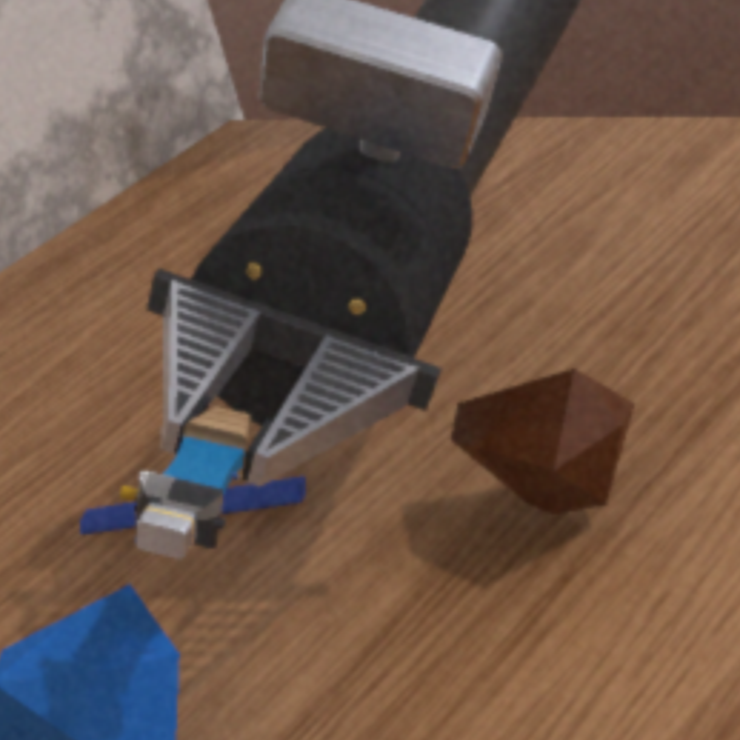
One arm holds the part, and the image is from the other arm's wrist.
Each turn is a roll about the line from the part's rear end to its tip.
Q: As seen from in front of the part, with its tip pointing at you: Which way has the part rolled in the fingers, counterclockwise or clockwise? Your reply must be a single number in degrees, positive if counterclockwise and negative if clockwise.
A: 8

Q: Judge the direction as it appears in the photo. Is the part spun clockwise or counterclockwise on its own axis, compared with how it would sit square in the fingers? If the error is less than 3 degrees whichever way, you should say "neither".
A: counterclockwise
